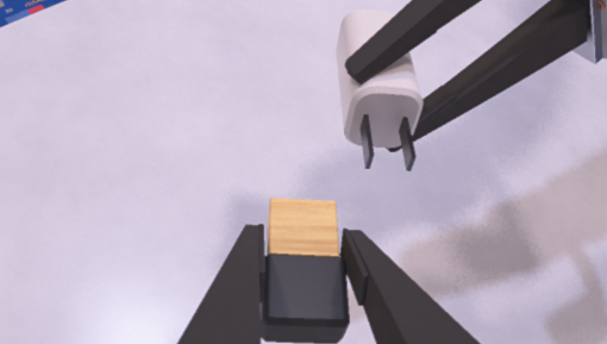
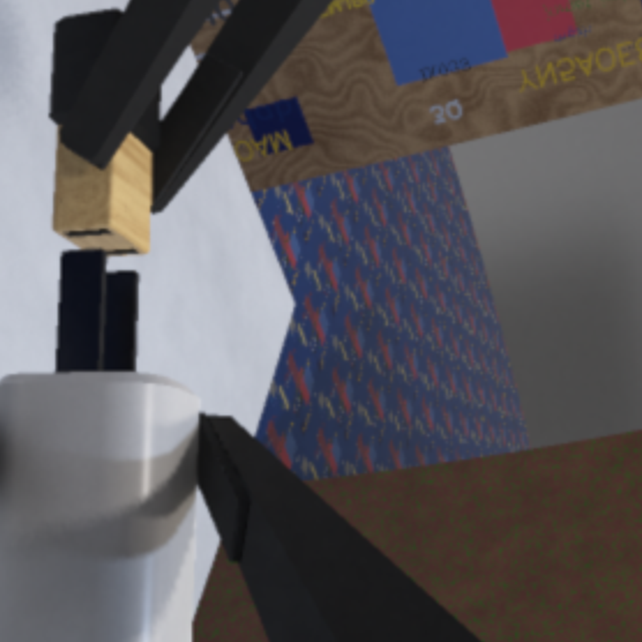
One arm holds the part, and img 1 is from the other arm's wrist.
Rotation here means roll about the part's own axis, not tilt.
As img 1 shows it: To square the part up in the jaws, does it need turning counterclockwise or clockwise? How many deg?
counterclockwise, 29 deg
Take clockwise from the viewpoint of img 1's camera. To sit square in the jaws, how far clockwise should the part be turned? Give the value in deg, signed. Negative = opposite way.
-29
